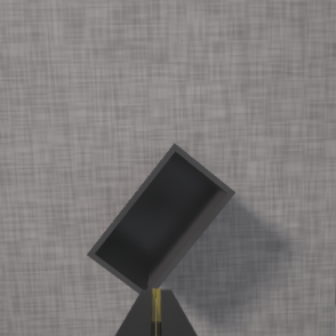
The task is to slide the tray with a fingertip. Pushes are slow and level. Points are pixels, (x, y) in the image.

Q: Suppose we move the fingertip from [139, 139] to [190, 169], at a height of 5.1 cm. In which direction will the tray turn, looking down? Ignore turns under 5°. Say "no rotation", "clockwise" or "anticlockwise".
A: clockwise
